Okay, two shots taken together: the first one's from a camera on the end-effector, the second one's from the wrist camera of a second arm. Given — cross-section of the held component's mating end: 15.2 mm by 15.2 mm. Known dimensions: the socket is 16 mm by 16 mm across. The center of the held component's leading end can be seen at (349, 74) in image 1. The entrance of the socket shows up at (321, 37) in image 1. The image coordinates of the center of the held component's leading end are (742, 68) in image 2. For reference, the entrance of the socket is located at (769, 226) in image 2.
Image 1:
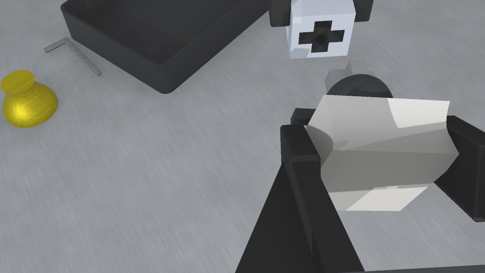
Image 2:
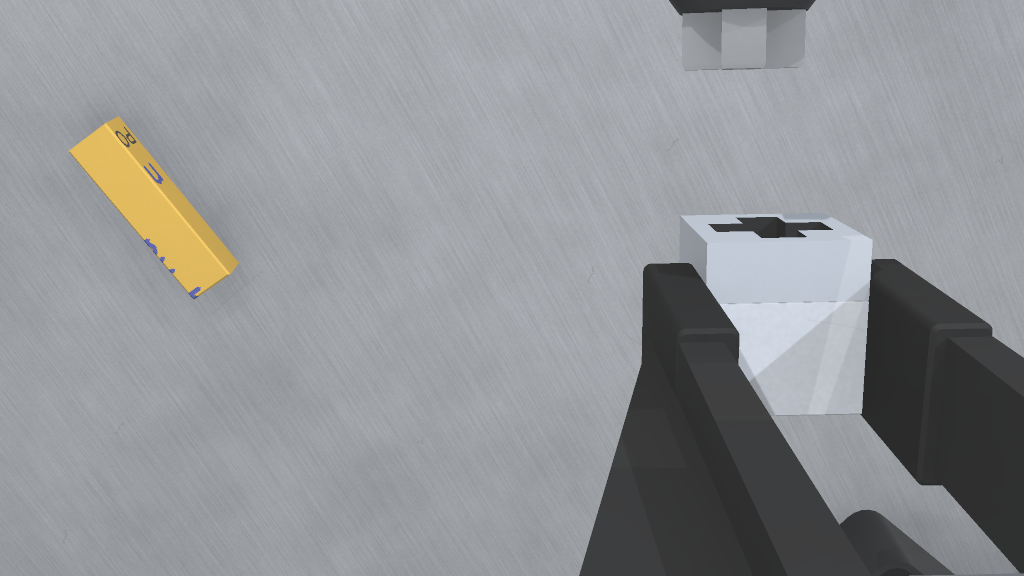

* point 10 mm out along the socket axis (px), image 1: (325, 58)
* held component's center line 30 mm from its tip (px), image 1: (365, 156)
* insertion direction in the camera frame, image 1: [-0.05, -0.84, 0.53]
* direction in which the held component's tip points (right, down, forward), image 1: [-0.06, -0.87, 0.49]
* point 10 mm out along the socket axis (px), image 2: (772, 155)
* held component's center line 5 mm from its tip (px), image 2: (742, 29)
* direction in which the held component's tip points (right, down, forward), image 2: [0.02, 0.98, 0.19]
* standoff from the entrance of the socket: 21.8 mm
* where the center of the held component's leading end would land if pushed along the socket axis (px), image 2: (736, 234)
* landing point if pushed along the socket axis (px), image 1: (339, 25)
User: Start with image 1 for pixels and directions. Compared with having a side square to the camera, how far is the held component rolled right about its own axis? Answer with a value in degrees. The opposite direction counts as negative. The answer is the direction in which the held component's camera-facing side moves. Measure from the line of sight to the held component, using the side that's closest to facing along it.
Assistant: +26
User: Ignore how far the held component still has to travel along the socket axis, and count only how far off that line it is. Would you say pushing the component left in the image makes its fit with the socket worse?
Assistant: No
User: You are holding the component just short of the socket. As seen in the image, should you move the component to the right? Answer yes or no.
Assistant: No
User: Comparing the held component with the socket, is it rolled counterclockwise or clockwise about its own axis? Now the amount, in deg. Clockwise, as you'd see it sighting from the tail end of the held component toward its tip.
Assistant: clockwise, 11 deg
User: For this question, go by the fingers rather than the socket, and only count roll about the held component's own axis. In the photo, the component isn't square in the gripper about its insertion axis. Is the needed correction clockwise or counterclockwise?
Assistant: Counterclockwise
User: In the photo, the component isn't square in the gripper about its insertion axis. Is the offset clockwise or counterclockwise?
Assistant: Clockwise
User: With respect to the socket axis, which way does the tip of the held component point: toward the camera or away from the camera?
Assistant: toward
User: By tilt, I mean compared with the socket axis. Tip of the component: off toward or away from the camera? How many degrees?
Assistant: Toward, 3°
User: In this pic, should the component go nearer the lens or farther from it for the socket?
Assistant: Farther
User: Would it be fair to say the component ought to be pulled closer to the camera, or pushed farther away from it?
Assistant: pushed
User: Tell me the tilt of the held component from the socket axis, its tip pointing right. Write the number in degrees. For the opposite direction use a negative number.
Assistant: 0
